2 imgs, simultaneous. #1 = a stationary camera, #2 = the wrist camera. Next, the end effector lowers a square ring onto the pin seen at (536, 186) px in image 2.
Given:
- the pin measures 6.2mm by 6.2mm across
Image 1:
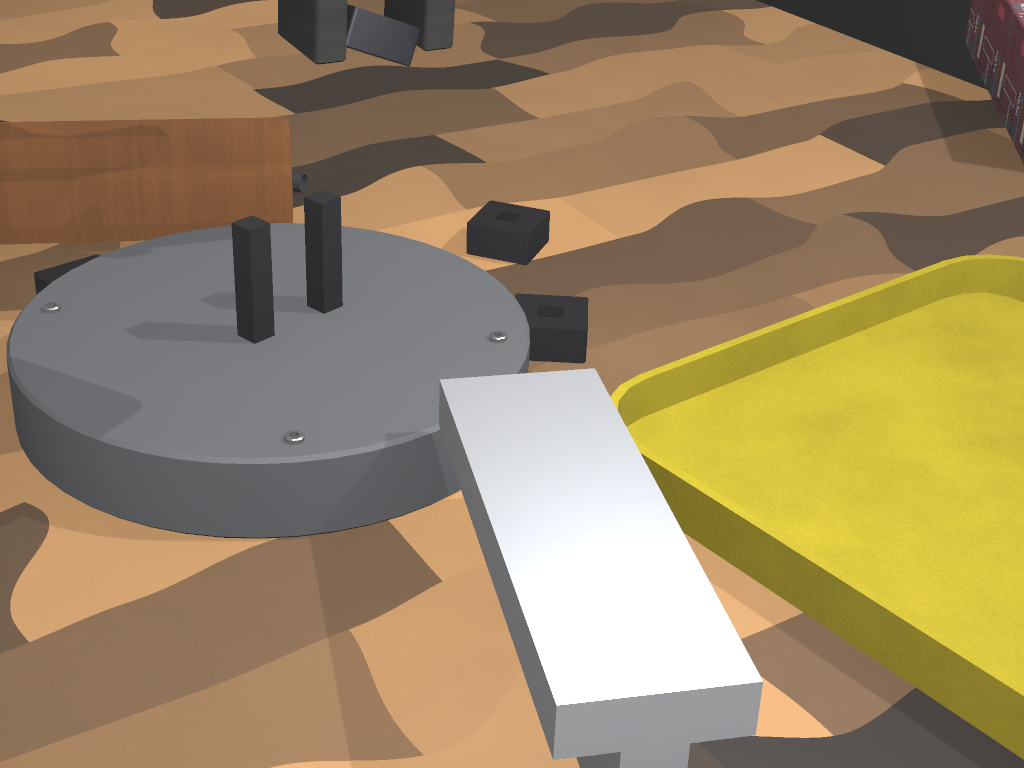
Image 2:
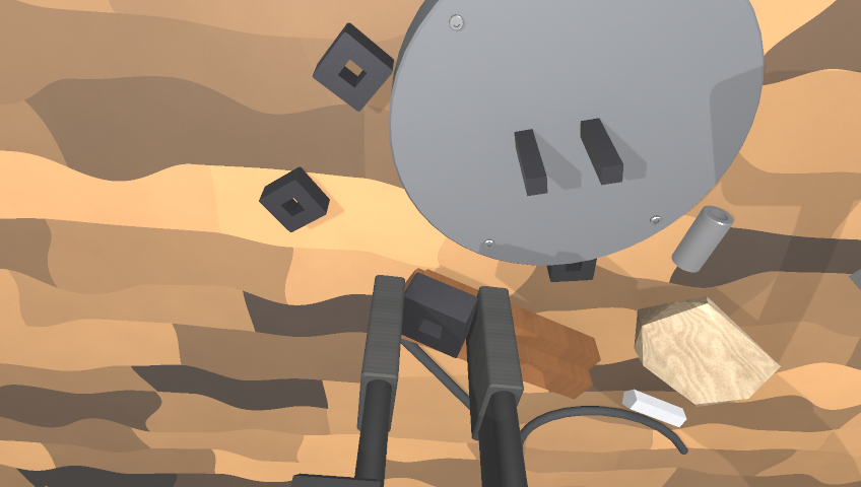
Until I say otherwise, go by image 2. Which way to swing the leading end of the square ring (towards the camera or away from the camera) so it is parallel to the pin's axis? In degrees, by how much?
Away, 1°
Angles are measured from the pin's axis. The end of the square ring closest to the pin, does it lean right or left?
It leans right.
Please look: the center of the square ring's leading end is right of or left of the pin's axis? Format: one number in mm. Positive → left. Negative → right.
32.5
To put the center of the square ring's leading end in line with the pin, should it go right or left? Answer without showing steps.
Right
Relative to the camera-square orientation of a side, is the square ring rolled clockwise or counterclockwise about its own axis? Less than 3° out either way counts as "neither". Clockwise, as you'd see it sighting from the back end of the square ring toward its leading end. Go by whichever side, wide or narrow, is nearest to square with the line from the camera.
Counterclockwise
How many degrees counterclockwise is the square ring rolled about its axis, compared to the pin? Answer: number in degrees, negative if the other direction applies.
-18
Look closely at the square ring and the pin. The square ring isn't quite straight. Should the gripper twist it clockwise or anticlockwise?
anticlockwise
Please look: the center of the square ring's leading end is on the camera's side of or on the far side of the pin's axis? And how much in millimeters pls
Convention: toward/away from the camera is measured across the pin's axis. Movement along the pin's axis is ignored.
Far side, 20.6 mm
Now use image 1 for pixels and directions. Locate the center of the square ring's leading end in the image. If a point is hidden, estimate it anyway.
(360, 51)
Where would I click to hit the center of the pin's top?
(322, 196)
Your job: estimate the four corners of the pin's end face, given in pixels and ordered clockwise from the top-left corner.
(303, 196), (322, 189), (340, 196), (321, 203)
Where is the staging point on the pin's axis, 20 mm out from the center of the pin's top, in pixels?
(320, 117)
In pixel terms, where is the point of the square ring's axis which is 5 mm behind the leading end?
(365, 32)
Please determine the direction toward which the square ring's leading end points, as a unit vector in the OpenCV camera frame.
[-0.29, 0.94, 0.16]
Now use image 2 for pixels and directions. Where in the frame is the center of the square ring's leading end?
(443, 303)
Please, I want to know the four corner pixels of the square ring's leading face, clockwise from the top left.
(416, 270), (479, 297), (468, 333), (411, 309)
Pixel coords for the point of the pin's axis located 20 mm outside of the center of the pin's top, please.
(548, 227)
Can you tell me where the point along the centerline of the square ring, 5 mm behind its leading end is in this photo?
(436, 315)
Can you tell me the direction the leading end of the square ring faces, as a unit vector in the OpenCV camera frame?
[0.40, -0.67, 0.63]
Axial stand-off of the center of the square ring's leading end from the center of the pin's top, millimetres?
24.1 mm
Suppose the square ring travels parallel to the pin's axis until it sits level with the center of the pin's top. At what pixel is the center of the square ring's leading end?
(442, 250)
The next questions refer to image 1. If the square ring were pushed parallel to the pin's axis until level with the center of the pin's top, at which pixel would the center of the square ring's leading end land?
(361, 141)
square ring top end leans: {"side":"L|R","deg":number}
{"side":"R","deg":17}
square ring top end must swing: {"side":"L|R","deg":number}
{"side":"L","deg":17}
